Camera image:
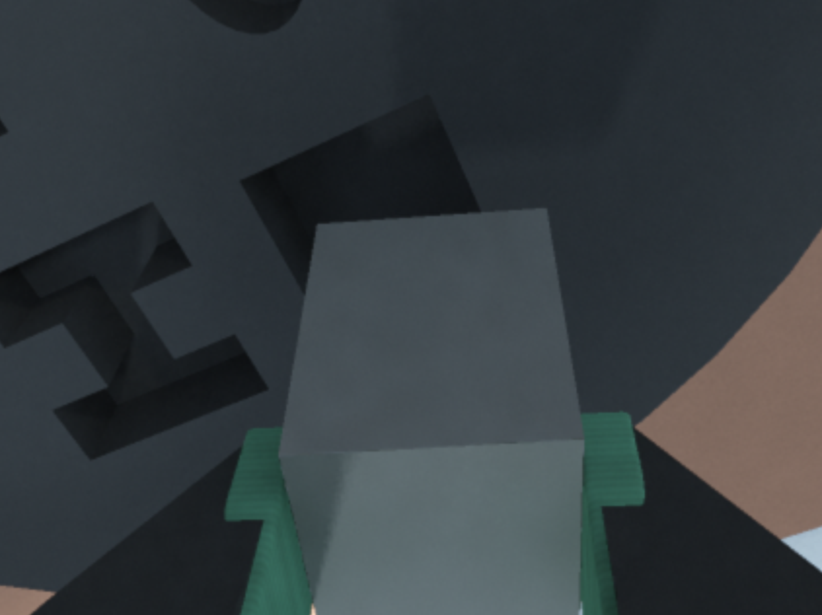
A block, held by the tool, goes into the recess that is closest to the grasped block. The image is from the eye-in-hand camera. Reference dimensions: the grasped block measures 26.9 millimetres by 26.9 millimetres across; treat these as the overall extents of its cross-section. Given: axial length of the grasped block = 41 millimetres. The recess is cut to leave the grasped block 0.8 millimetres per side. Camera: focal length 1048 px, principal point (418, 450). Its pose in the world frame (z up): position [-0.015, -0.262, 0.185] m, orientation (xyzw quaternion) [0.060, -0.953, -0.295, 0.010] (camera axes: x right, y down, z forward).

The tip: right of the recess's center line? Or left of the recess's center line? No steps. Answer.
Right

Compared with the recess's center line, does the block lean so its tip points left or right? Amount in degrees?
0.7° left

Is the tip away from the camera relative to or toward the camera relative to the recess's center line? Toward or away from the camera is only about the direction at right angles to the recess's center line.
Away

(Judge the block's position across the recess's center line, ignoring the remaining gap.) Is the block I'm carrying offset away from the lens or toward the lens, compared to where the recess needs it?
It's offset away from the lens.

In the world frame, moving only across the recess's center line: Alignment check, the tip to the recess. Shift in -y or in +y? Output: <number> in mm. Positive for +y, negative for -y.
-1.5

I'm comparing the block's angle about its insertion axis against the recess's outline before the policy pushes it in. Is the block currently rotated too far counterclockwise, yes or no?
No.

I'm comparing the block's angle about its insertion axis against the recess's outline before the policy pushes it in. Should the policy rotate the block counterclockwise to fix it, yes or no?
Yes.

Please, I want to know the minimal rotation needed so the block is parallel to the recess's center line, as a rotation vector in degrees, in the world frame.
[7, 1, 0]

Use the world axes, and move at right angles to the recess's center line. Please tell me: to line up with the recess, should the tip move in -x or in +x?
+x

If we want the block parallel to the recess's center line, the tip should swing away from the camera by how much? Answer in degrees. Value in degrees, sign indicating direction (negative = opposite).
7.0

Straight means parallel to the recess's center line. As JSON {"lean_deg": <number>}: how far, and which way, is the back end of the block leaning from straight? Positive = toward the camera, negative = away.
{"lean_deg": -7.0}

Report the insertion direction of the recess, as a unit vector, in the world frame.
[0.00, 0.00, -1.00]

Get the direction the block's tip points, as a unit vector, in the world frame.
[0.02, -0.12, -0.99]

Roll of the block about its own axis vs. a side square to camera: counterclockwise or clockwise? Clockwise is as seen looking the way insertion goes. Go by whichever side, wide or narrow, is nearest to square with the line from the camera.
Counterclockwise

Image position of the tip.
(439, 311)

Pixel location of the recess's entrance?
(378, 230)

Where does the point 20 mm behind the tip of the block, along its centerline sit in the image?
(439, 412)

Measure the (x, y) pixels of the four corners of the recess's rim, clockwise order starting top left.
(239, 180), (429, 93), (510, 277), (334, 348)

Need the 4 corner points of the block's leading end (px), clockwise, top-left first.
(317, 223), (546, 207), (547, 389), (347, 401)

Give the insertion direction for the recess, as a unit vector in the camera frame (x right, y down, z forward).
[0.02, -0.56, 0.83]

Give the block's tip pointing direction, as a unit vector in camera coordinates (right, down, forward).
[0.01, -0.66, 0.75]

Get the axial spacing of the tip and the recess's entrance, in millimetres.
19.8

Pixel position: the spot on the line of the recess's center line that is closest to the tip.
(370, 292)

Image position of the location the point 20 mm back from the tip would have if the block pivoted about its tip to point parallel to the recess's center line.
(439, 394)

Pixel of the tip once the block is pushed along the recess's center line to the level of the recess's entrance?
(439, 247)
